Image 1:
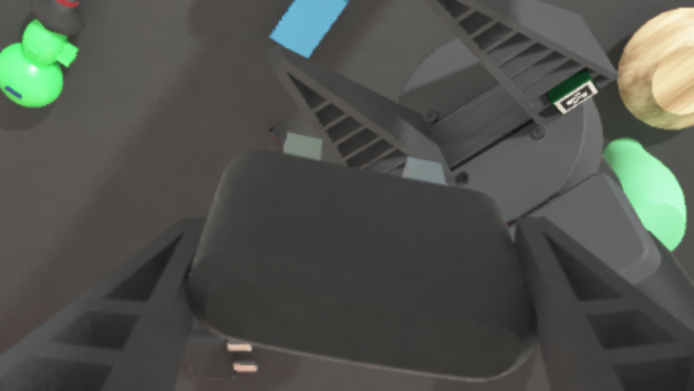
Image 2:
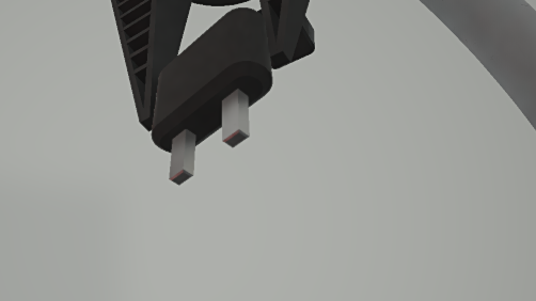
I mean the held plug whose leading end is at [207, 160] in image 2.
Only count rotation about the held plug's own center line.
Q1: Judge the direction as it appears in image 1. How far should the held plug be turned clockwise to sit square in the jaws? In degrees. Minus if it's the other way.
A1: -13
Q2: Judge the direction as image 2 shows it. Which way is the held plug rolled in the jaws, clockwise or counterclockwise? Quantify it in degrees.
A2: 13° counterclockwise
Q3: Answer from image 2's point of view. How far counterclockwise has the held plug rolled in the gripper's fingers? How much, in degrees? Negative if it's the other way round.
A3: 13
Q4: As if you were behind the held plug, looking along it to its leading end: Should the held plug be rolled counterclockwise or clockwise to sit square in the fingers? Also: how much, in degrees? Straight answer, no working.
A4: 13° counterclockwise
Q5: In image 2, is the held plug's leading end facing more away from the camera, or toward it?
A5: toward
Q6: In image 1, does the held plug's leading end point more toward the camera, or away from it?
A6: away
